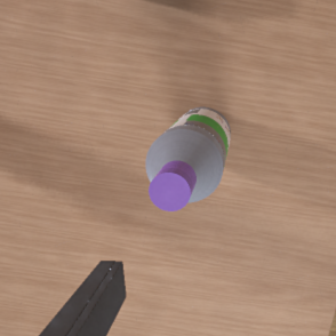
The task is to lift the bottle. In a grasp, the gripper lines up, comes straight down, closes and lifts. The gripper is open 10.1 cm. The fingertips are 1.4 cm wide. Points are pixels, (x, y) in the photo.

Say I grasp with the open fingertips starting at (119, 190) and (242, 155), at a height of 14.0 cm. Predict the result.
It's held firmly, and lifts cleanly.
